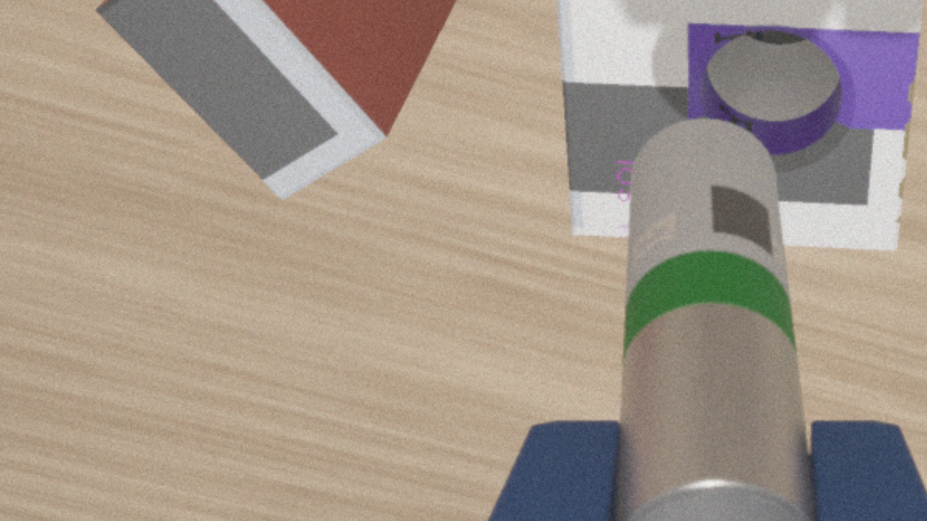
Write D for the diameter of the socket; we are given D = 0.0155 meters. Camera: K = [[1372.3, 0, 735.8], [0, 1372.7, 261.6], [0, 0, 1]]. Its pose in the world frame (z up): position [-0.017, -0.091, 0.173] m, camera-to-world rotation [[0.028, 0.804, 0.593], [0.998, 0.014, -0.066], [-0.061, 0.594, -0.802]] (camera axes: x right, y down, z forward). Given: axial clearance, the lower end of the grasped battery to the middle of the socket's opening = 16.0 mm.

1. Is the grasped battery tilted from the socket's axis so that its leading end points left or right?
Left

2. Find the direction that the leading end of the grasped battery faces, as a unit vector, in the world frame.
[0.02, -0.10, -0.99]

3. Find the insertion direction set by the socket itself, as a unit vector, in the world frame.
[0.00, 0.00, -1.00]

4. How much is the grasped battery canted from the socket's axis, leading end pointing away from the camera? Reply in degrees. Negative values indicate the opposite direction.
2
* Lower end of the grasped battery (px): [703, 180]
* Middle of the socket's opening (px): [770, 101]
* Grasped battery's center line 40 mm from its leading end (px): [713, 460]
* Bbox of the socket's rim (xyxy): [700, 36, 842, 161]
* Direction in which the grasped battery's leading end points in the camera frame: [-0.04, -0.57, 0.82]
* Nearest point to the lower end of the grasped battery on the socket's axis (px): [764, 182]
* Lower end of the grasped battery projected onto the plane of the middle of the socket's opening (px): [715, 99]
